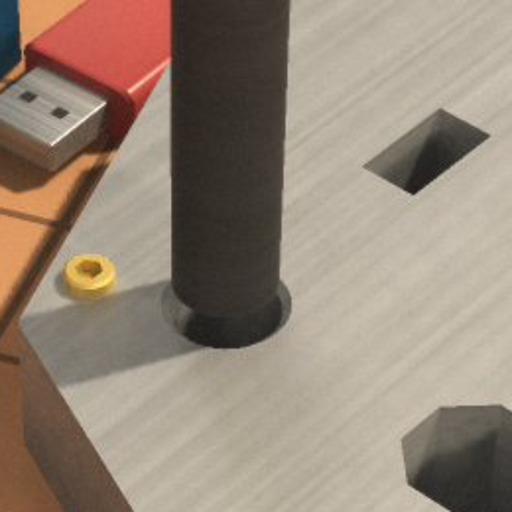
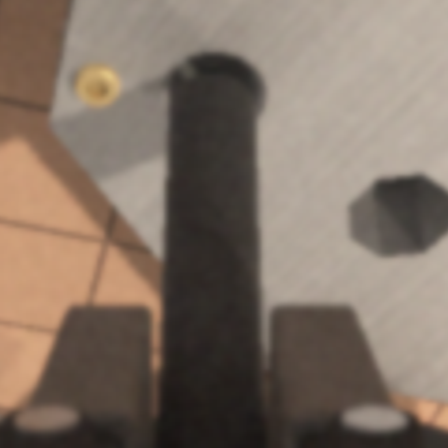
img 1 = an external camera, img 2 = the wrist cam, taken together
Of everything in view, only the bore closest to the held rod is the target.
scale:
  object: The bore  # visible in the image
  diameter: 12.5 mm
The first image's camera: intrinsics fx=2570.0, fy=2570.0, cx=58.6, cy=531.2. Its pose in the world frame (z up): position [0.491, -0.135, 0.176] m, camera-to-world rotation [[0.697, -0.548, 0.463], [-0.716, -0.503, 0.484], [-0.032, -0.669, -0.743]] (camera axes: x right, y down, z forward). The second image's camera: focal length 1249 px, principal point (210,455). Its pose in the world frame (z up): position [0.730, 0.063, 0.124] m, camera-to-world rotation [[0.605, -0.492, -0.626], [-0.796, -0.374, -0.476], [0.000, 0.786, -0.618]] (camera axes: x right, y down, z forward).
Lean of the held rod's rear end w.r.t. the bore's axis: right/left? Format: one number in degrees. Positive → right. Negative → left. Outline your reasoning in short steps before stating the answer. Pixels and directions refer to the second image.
Tip at (212,111)
50 mm back along its center line: (211,397)
If it were straight, that would be at (212,397)
The difference has a component of 1.4 px left
At about 9.27 px/mm, that's 1.4 / 9.27 = 0.2 mm
Its rear end leans asin(0.2 / 50) = 0° that way
Answer: 0
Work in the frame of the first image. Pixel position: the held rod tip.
(225,280)
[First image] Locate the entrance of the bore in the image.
(226,303)
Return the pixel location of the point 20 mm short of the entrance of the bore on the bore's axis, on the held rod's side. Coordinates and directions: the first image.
(229,162)
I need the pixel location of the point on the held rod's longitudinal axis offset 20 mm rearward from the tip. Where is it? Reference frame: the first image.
(227,136)
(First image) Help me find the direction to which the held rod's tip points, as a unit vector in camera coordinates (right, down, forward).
[0.03, 0.67, 0.74]
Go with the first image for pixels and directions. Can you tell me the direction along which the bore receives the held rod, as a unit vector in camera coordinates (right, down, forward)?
[0.03, 0.67, 0.74]
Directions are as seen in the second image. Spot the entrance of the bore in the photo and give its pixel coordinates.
(213,96)
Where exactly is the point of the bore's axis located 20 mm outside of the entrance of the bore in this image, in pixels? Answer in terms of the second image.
(213,194)
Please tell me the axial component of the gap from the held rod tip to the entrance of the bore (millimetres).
3.4 mm
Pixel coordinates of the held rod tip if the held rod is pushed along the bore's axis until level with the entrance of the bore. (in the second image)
(212,96)
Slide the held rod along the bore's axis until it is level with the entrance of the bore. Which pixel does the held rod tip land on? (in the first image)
(224,303)
